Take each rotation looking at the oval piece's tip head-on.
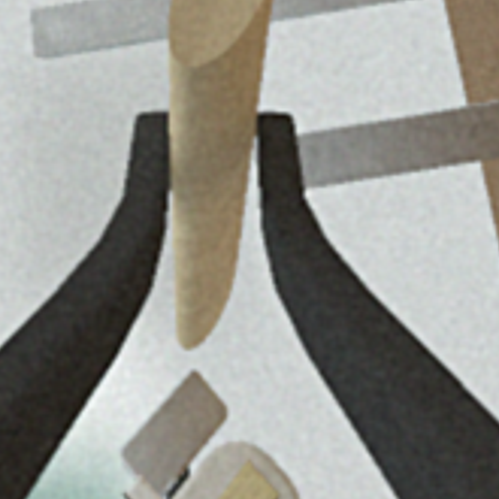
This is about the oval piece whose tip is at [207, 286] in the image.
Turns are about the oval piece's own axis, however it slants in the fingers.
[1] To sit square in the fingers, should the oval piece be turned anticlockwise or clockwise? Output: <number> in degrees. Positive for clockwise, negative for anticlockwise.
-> 21
